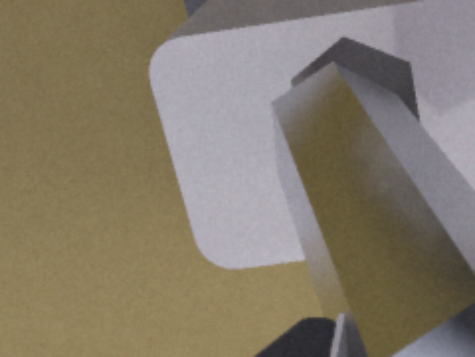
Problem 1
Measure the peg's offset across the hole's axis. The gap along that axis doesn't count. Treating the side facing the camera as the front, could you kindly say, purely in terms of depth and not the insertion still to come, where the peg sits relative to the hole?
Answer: Behind it

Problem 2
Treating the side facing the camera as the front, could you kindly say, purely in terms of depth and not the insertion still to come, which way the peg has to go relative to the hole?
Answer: Toward the front

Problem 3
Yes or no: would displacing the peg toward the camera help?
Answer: Yes

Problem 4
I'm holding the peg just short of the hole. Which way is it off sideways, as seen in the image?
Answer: Left.

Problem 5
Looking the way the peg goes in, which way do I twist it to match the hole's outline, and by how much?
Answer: Counterclockwise, 8°

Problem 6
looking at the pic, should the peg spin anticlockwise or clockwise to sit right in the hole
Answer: anticlockwise

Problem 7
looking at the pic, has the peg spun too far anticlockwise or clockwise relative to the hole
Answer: clockwise

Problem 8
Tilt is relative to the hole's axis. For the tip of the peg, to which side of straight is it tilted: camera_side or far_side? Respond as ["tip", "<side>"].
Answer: ["tip", "far_side"]

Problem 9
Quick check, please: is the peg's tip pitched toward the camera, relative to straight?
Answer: No

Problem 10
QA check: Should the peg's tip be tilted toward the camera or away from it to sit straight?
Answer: The tip should be tilted 6° toward the camera.

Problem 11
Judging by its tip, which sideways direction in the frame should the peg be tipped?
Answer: Right
